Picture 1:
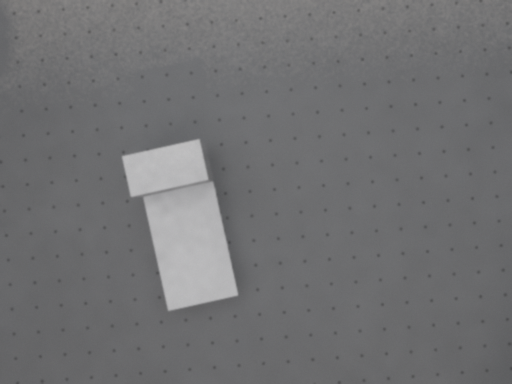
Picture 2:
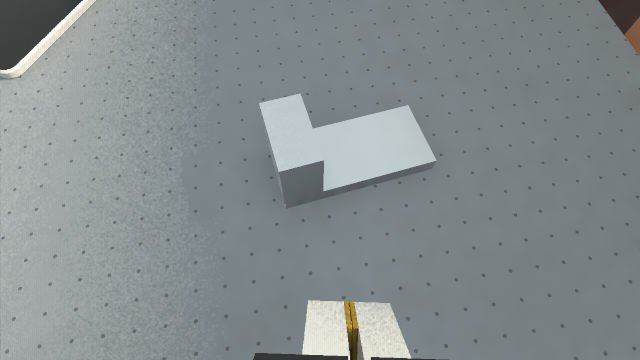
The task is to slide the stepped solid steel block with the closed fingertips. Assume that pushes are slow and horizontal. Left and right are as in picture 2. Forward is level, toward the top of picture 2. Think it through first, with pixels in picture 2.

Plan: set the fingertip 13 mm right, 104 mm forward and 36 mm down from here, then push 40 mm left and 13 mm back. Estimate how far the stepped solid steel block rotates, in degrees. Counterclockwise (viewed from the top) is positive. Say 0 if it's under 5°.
Center of mass: (325, 152)
Path: (360, 138) to (288, 157)
Looking along the push, its line passes 11 mm left of the center of mass.
Pushing on the left turns it clockwise.
Answer: -19
